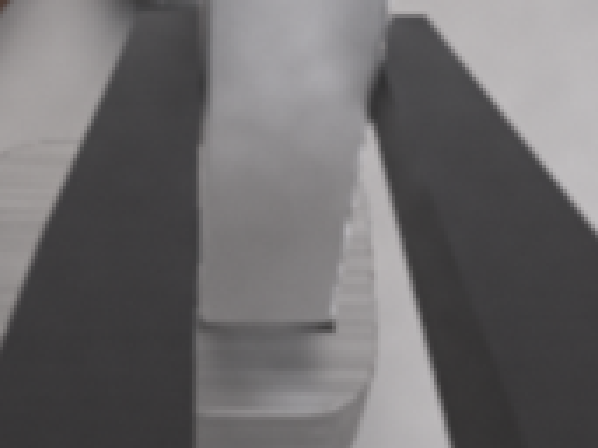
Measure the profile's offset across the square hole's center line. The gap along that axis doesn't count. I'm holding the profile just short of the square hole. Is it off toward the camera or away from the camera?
It's off toward the camera.

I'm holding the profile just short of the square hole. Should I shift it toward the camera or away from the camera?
I should shift it away from the camera.

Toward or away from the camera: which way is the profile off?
Toward the camera
